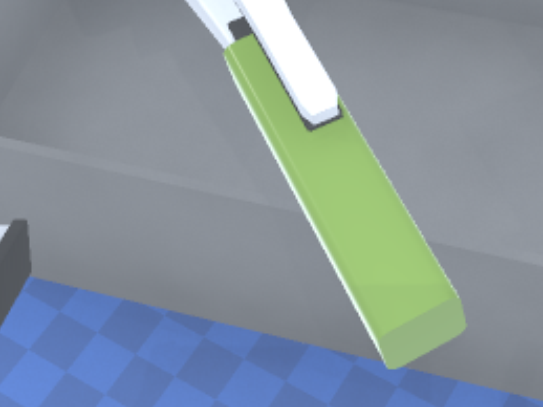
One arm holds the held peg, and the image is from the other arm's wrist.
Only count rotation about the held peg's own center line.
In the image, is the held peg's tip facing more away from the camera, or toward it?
Toward
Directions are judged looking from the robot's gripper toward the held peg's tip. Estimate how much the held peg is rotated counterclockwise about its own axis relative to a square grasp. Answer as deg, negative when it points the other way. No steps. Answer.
-7
